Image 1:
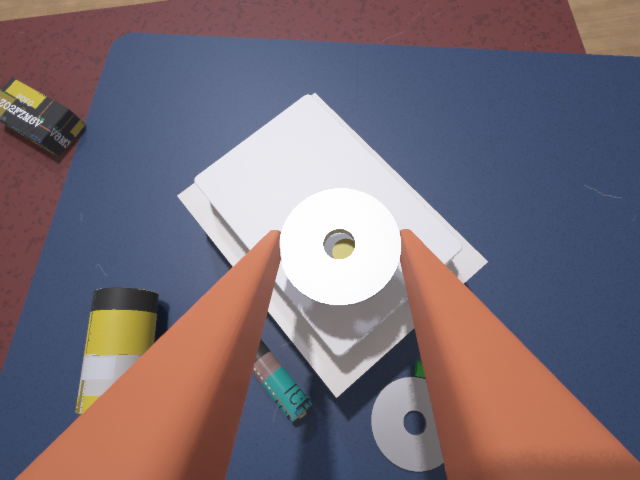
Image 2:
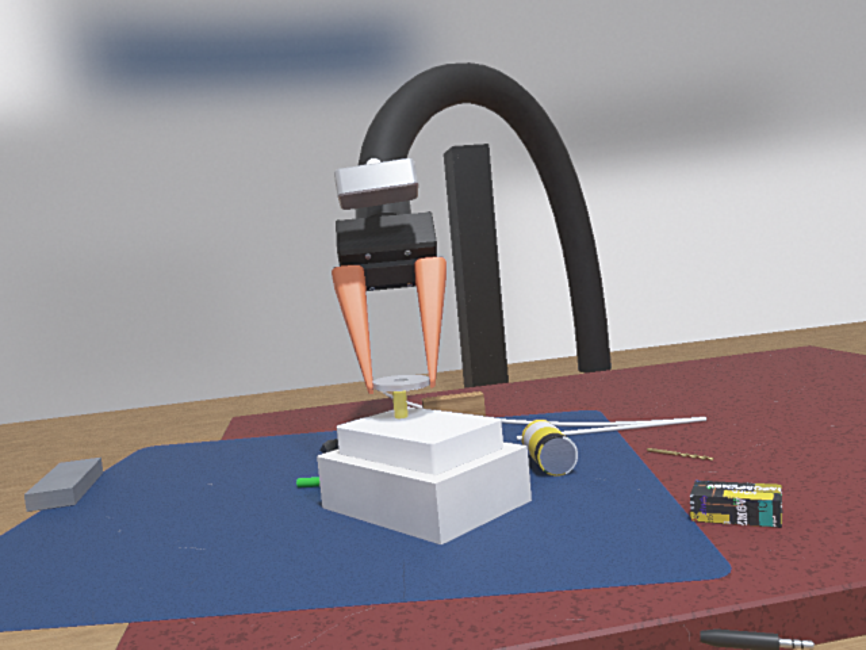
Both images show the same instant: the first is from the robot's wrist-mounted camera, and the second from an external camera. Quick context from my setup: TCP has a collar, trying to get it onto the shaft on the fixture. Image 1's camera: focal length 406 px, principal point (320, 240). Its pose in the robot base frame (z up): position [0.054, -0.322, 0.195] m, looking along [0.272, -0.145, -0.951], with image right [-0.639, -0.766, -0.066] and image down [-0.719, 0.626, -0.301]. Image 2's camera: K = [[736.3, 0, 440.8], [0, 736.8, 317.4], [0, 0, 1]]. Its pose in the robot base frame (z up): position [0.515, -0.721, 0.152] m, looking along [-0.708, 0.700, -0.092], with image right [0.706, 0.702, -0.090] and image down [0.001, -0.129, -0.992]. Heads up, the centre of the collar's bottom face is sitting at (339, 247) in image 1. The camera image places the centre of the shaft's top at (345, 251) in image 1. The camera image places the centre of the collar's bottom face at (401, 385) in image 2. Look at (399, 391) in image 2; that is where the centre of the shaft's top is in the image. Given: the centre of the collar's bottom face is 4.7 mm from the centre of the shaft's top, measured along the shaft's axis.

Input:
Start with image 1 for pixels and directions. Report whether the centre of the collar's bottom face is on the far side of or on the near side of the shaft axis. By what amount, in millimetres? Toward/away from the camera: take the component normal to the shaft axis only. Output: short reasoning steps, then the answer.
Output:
Image 1: bottom at (339, 247), shaft at (345, 251)
Image 2: bottom at (401, 385), shaft at (399, 391)
Let g be the gap along the axis, d the offset away from image 1's camera, and s the offset to the right in image 1
s ≈ -2.2 mm
In image 1 it looks 1.5 mm out along the axis: 0.27 g + 0.96 d + 0.03 s = 1.5
In image 2 it looks 4.5 mm out along the axis: 0.98 g - 0.18 d - 0.01 s = 4.5
Solving: g = 4.6 mm, d = 0.3 mm
Answer: 0.3 mm to the far side
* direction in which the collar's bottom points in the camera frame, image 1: [0.10, 0.30, 0.95]
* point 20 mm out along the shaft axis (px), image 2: (396, 366)
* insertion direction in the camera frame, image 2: [0.09, 0.99, 0.09]
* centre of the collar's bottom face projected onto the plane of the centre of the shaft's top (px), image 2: (402, 391)
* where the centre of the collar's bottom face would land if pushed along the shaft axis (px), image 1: (340, 251)
